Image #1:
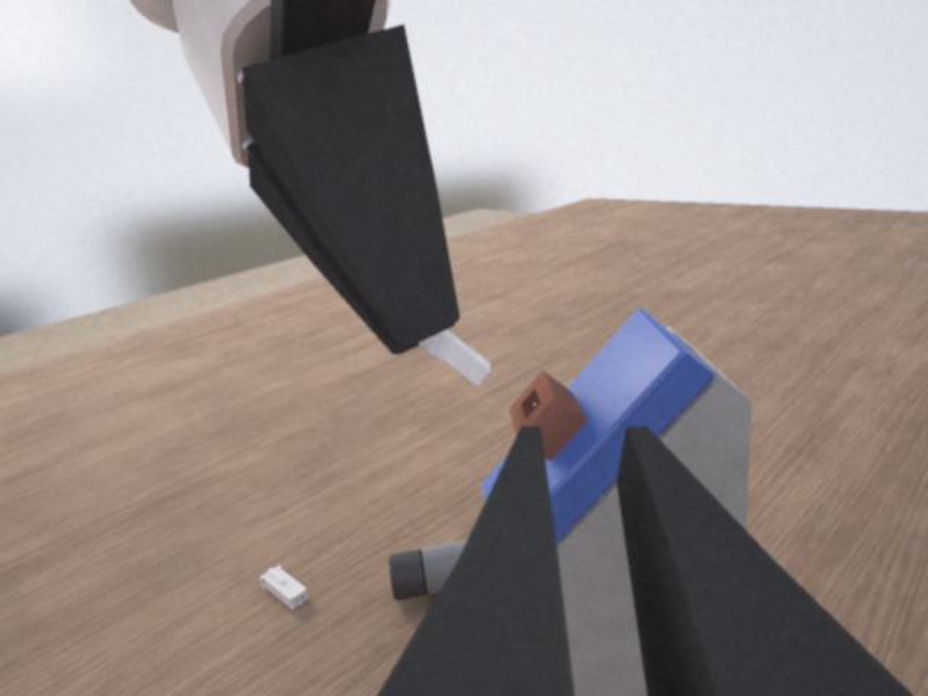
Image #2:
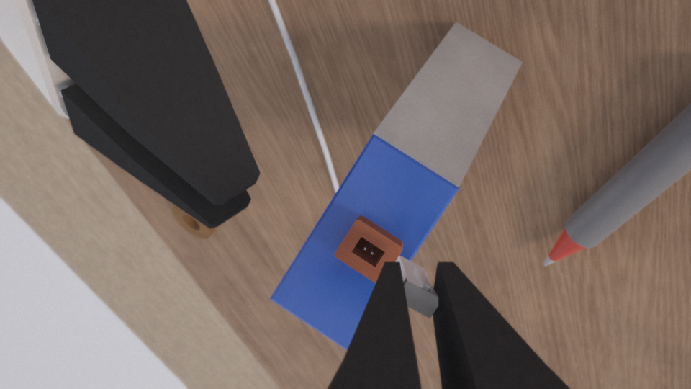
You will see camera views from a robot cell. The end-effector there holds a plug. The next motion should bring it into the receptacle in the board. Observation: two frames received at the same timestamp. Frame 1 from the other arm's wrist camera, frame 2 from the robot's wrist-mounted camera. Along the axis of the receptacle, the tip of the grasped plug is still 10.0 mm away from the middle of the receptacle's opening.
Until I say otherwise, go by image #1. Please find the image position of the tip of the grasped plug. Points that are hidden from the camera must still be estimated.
[484, 375]

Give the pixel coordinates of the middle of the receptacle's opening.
[530, 403]

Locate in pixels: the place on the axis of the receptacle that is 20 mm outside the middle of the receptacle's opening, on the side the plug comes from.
[466, 357]

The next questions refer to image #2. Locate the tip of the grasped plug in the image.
[407, 268]

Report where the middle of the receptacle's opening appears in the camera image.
[368, 252]

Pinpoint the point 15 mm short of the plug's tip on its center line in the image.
[414, 287]

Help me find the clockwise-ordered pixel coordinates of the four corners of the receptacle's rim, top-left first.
[361, 236], [385, 252], [375, 267], [351, 251]

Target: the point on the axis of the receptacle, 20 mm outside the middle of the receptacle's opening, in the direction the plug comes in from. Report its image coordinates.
[362, 266]

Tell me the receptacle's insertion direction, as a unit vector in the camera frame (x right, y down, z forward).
[0.12, -0.08, 0.99]

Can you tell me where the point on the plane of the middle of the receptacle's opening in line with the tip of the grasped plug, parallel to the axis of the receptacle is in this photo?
[407, 261]

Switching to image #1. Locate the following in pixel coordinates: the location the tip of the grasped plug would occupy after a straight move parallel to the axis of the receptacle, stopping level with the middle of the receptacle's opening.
[514, 396]

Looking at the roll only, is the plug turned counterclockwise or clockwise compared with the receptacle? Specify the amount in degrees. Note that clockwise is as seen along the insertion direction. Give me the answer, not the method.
2.9° counterclockwise

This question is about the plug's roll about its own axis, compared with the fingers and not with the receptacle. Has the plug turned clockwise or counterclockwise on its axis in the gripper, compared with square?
Clockwise

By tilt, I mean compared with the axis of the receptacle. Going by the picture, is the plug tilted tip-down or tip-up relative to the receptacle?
tip-down

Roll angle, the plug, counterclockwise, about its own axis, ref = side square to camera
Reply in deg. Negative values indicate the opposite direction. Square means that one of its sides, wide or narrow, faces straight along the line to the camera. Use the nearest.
-12.1

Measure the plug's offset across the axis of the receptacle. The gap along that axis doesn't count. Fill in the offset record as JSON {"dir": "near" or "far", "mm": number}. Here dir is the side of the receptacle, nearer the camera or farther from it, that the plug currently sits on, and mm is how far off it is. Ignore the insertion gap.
{"dir": "far", "mm": 12.0}

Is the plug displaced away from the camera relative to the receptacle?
Yes

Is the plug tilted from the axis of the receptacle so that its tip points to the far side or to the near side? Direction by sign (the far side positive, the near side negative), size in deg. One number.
-8.0

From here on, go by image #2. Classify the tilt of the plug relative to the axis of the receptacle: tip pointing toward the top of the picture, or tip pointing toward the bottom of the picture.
Up

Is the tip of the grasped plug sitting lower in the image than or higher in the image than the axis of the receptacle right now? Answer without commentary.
Lower

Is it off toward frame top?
No
